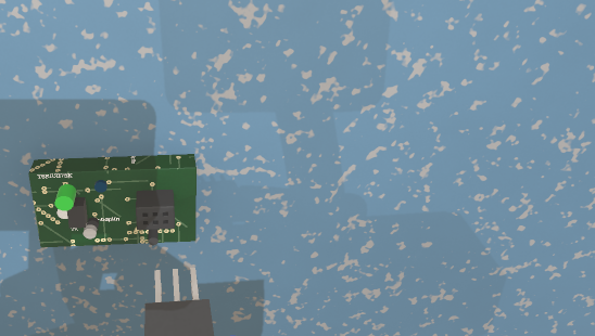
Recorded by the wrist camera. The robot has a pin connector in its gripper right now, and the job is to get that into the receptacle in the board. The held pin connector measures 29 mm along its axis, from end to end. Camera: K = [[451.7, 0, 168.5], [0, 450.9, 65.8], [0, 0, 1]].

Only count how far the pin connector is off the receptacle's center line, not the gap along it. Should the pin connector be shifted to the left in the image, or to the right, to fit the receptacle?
It should be shifted to the left.

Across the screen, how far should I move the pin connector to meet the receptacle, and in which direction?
4.7 mm to the left

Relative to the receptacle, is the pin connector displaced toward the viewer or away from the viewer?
Toward the viewer
